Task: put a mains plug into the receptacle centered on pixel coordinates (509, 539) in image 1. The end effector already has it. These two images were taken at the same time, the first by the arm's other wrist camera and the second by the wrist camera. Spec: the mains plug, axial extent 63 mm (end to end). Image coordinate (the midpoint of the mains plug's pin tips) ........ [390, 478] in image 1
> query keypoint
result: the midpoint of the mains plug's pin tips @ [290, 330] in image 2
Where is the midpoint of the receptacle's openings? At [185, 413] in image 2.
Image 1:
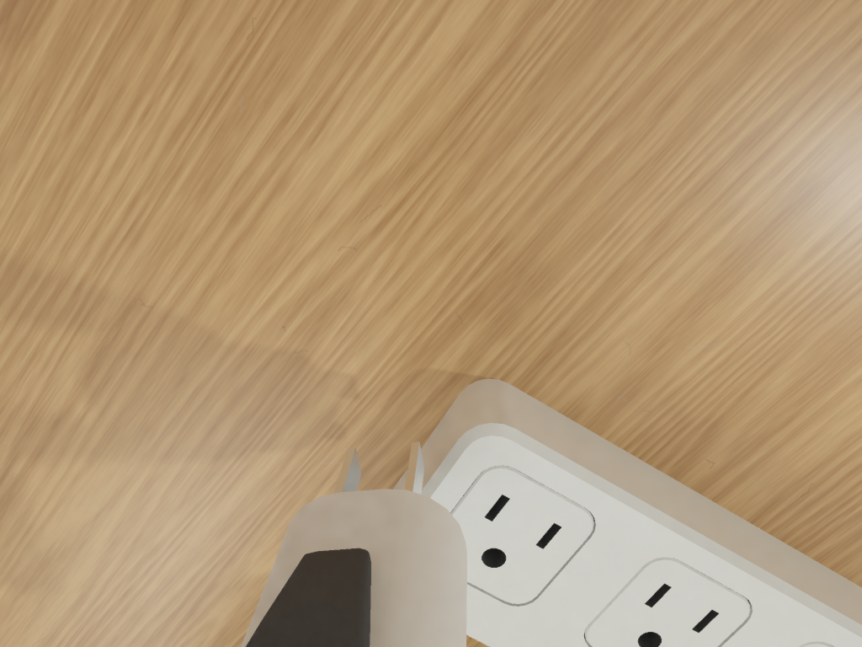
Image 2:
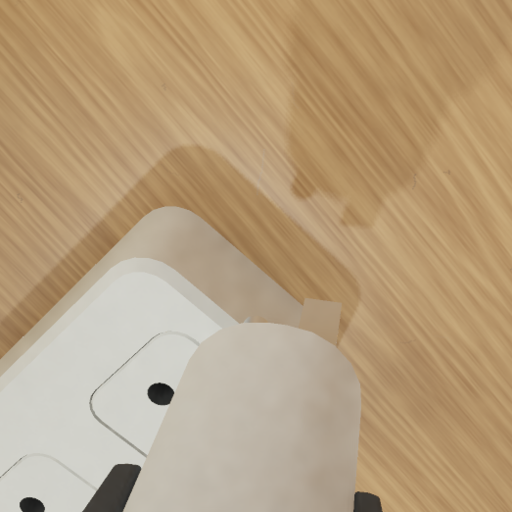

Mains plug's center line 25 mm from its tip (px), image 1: [372, 572]
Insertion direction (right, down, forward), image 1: [0.05, -0.35, 0.94]
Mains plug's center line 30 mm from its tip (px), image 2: [258, 460]
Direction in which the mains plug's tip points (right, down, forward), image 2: [0.09, -0.34, 0.94]
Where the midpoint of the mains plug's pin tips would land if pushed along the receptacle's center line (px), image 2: [291, 325]
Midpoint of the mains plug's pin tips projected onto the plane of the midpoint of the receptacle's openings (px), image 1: [391, 474]

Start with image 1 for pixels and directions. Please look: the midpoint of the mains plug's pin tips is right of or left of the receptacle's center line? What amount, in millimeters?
Left, 24.6 mm

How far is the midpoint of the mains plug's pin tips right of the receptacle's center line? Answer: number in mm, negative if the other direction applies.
-24.6

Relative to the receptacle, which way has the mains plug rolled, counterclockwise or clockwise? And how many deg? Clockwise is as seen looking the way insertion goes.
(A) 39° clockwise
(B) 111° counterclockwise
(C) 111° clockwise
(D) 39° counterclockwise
D

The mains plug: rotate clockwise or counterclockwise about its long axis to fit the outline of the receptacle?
Clockwise

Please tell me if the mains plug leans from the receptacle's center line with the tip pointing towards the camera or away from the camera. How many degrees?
Towards, 2°

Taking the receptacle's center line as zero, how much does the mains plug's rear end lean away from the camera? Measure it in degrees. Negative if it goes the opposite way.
2

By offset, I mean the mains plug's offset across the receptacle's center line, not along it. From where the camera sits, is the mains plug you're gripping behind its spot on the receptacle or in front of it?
In front

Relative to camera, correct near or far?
Far
